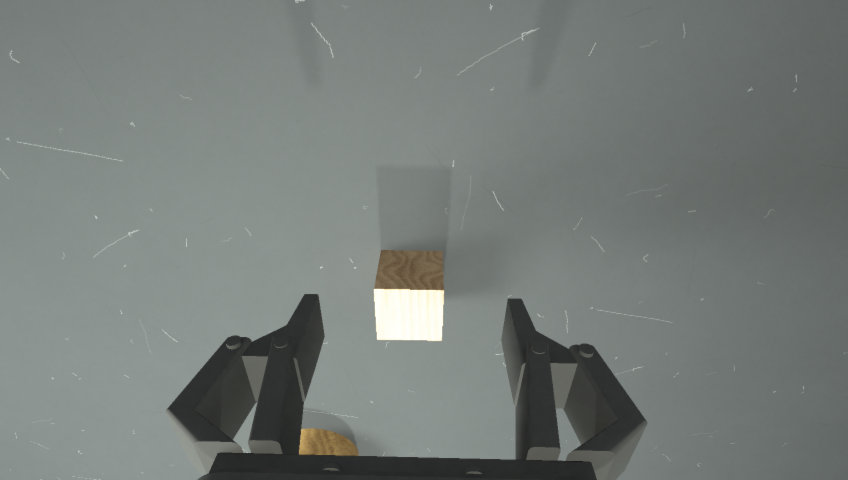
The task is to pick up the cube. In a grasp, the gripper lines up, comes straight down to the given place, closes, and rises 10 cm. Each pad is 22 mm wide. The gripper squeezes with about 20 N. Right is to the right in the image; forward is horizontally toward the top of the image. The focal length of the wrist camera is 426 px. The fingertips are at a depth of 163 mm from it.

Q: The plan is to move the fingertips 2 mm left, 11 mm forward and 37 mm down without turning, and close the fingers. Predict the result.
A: The fingers miss it, and close on air.
